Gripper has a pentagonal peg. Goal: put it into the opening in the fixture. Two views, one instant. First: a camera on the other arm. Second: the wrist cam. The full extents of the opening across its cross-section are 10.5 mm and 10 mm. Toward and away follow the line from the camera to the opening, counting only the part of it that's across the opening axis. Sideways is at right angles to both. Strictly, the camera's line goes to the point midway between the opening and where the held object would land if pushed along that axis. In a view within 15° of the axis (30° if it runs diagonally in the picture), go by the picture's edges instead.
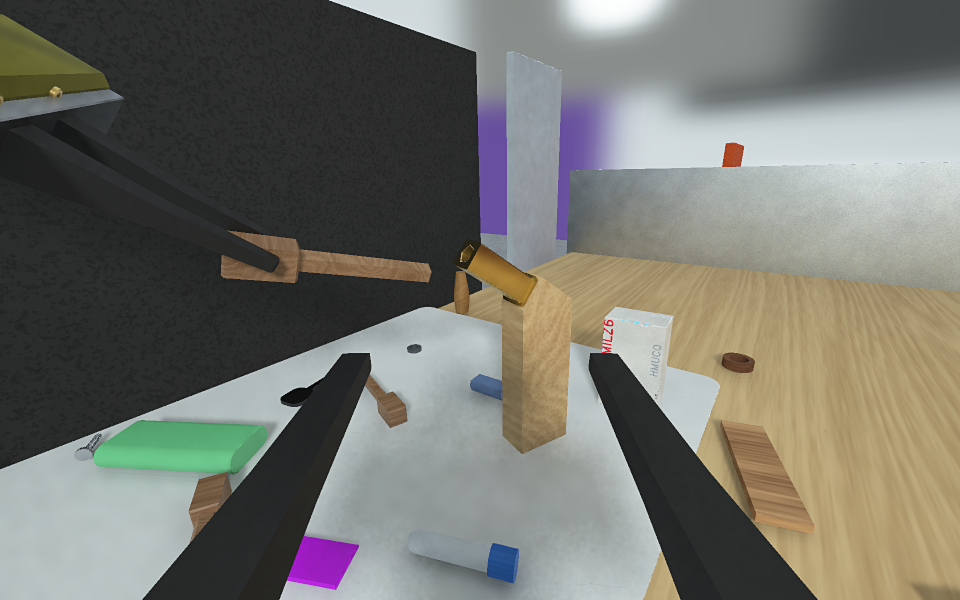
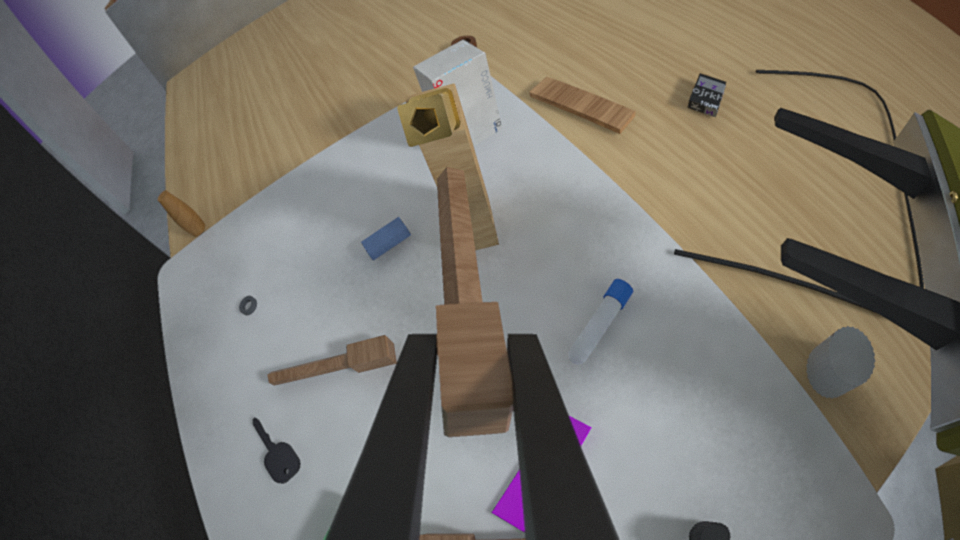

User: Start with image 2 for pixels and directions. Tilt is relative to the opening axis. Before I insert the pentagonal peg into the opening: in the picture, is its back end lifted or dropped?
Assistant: Dropped
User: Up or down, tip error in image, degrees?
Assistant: Up 21°
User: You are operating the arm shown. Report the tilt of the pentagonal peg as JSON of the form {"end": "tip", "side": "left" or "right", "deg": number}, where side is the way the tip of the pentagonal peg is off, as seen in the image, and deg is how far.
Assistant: {"end": "tip", "side": "left", "deg": 5}
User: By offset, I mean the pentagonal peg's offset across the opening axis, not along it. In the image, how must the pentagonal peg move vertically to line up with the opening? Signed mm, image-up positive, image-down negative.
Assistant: +18.5 mm
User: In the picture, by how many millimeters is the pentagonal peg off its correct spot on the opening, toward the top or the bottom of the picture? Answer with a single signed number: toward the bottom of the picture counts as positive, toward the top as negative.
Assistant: +18.5 mm
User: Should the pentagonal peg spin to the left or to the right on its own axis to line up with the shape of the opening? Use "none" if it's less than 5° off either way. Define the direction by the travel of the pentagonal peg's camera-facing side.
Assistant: left
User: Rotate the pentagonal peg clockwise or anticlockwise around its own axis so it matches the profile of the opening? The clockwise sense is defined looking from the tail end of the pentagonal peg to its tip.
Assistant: anticlockwise
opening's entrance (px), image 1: (466, 253)
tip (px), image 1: (427, 273)
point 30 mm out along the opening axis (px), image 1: (424, 226)
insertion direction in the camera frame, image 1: [0.71, 0.41, 0.57]
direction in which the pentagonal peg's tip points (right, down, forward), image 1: [0.84, 0.05, 0.54]
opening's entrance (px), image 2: (424, 120)
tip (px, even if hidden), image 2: (451, 177)
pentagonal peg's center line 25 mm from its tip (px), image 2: (456, 222)
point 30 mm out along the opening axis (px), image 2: (414, 128)
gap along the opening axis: 17.9 mm
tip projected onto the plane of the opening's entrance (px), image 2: (453, 168)
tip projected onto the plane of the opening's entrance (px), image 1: (453, 288)
